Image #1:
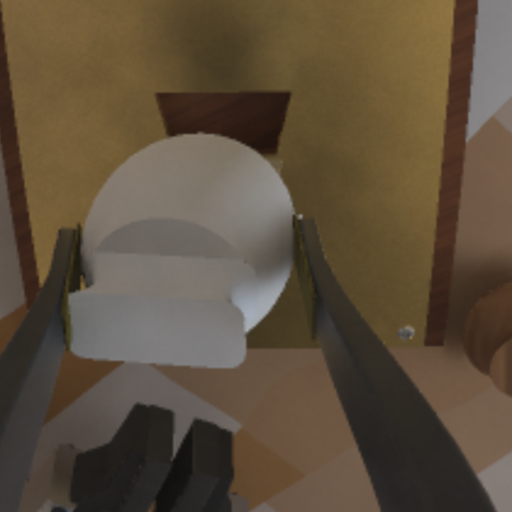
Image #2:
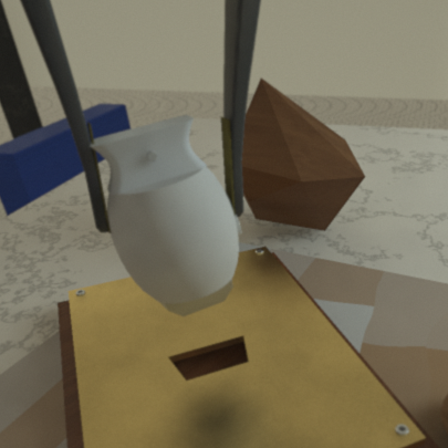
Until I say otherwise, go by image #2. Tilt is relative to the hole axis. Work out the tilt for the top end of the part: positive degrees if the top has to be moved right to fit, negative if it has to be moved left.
+8°
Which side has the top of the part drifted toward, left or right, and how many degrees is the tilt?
Left, 8°
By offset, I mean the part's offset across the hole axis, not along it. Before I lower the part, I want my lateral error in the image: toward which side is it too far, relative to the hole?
The left.
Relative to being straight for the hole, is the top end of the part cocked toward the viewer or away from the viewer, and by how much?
Away from the viewer, 5°
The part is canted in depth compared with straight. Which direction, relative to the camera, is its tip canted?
Toward the camera
